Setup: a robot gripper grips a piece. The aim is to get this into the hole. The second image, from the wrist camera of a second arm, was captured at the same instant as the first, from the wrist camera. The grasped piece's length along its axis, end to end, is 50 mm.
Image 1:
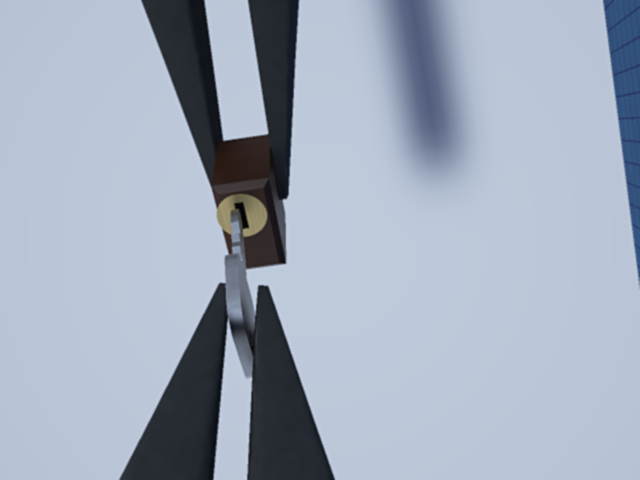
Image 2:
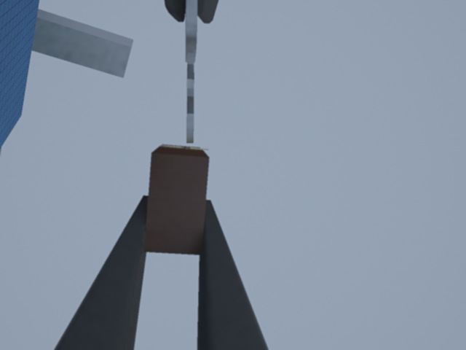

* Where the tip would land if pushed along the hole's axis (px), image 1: (236, 209)
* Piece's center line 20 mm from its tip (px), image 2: (190, 76)
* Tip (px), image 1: (235, 212)
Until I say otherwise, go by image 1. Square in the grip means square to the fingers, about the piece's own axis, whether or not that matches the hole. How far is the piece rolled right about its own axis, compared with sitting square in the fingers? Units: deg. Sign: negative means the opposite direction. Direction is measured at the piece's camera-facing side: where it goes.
-14
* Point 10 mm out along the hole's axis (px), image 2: (188, 114)
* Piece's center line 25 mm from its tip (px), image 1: (240, 275)
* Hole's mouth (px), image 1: (241, 215)
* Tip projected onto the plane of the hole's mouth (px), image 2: (189, 148)
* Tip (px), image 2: (190, 142)
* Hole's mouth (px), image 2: (185, 147)
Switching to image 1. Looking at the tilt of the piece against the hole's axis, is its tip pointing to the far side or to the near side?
Near side
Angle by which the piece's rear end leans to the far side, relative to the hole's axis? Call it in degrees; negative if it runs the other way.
7
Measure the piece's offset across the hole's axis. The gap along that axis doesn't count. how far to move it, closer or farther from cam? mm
farther, 1.8 mm
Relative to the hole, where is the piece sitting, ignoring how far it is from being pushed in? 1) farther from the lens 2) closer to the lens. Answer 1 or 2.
2
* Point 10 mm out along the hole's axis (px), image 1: (240, 235)
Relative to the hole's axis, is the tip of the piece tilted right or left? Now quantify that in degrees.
6° left
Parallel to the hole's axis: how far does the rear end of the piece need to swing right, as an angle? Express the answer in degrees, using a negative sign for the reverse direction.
-6
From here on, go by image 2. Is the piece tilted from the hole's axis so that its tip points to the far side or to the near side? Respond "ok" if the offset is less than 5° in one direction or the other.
Near side
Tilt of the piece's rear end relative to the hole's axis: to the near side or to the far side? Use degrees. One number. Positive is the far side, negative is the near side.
8
